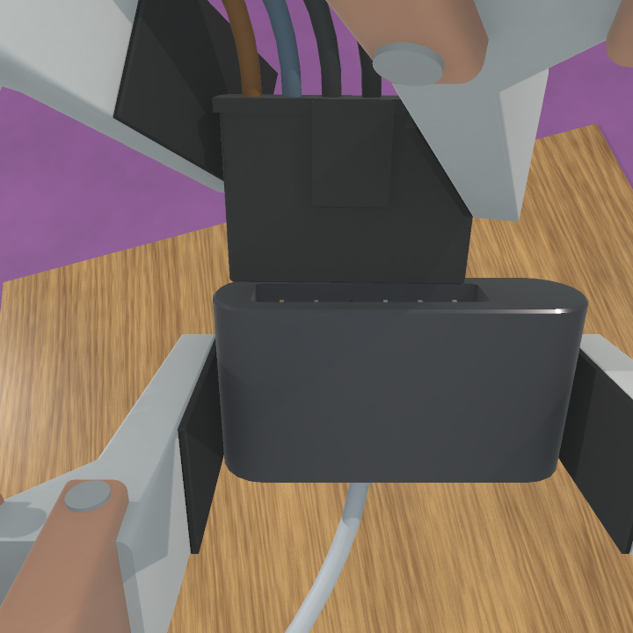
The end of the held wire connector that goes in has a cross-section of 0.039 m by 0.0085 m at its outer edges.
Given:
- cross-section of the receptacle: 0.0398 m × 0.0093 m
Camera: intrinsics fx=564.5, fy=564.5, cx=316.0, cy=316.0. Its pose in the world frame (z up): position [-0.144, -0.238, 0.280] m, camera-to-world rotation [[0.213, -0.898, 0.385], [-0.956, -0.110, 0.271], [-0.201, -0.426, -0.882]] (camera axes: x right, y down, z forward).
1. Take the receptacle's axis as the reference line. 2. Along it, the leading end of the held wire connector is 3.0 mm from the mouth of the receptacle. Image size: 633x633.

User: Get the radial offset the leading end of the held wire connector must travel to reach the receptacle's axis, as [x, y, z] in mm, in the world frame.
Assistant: [0.3, -3.9, -0.3]
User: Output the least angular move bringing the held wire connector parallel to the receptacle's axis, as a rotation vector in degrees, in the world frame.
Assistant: [-1, 2, 1]
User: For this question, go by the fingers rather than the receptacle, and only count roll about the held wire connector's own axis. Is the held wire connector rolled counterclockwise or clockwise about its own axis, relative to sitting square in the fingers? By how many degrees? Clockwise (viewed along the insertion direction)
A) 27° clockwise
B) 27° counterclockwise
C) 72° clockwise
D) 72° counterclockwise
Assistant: B
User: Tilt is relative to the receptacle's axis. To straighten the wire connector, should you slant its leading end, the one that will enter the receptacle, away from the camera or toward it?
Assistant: toward
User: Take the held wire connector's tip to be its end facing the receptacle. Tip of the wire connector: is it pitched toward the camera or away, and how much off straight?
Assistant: Away, 2°
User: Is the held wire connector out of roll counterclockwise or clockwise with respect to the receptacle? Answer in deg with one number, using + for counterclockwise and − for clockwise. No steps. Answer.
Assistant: -1
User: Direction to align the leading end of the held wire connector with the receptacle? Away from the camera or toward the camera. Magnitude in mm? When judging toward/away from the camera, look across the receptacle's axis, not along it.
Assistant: toward, 0.4 mm
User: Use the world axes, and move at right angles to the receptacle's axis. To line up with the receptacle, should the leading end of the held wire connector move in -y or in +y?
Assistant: -y
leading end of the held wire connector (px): (346, 274)
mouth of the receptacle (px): (368, 292)
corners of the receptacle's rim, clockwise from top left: (255, 283), (476, 283), (491, 301), (250, 301)
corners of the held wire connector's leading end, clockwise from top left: (236, 265), (454, 267), (465, 285), (229, 282)
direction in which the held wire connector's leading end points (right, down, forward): [-0.01, 0.91, 0.42]
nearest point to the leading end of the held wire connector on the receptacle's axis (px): (369, 275)
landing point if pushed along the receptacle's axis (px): (345, 290)
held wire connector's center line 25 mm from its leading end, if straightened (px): (349, 120)
